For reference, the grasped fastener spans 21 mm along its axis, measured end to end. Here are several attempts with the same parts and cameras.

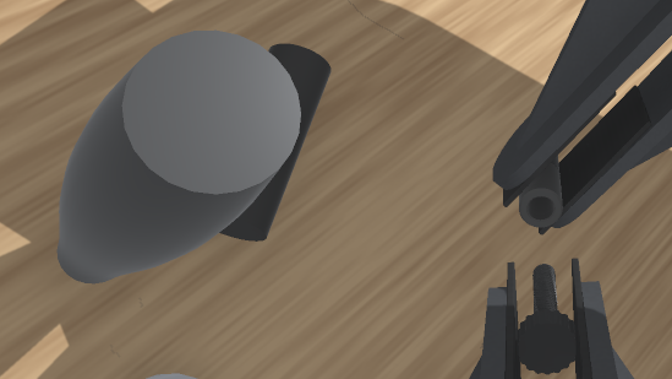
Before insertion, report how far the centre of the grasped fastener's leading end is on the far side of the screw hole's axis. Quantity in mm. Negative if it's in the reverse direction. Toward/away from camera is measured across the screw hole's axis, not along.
0

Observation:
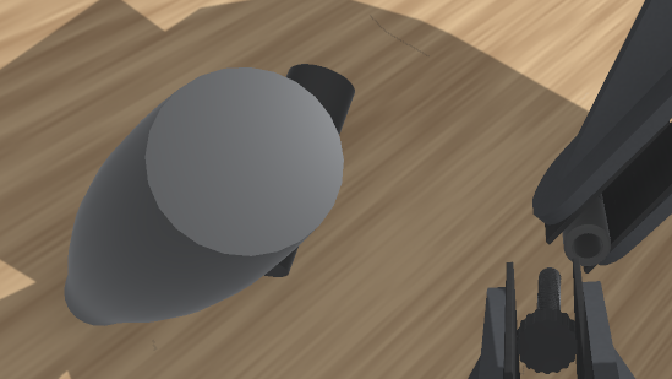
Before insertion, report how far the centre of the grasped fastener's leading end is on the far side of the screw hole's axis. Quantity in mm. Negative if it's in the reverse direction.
0

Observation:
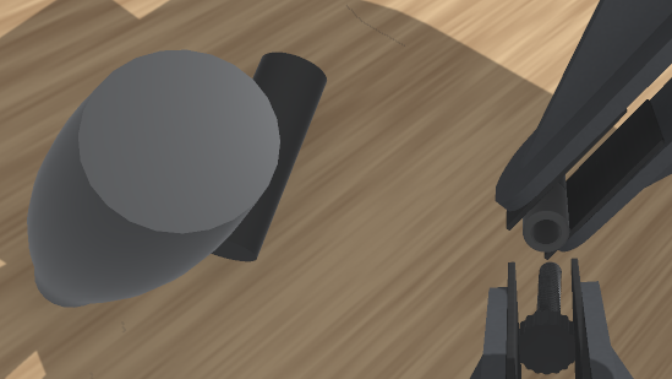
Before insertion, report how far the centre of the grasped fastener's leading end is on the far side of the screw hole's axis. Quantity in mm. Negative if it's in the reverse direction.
+1
